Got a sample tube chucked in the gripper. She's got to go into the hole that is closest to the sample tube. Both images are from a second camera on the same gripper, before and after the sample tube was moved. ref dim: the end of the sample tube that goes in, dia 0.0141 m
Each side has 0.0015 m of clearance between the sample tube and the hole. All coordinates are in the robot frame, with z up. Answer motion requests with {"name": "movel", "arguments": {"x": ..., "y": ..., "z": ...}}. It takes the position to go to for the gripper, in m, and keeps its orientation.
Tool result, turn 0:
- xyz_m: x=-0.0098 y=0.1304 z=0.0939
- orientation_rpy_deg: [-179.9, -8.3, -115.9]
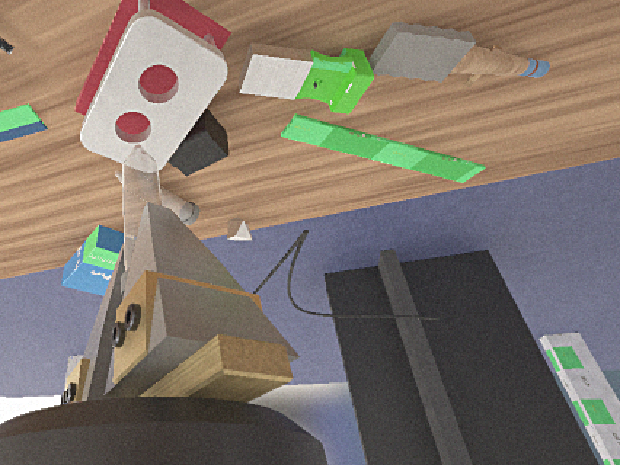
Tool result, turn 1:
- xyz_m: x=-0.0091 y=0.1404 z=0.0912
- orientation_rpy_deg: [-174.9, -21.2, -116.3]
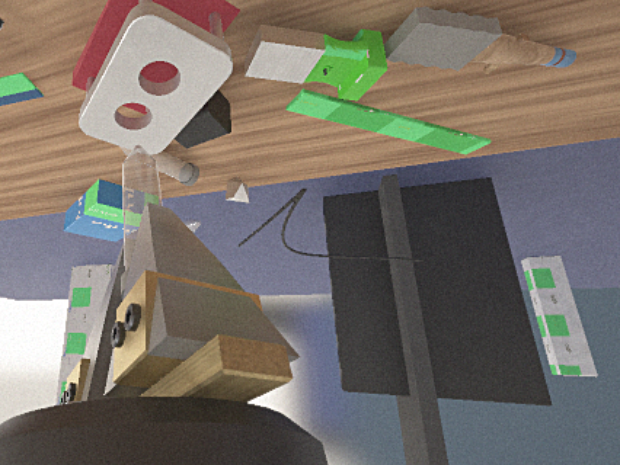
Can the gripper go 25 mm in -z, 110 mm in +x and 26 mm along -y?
{"name": "movel", "arguments": {"x": 0.1009, "y": 0.1144, "z": 0.0662}}
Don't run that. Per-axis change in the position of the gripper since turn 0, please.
x=0.0007 y=0.0100 z=-0.0027
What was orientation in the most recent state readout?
[-174.9, -21.2, -116.3]
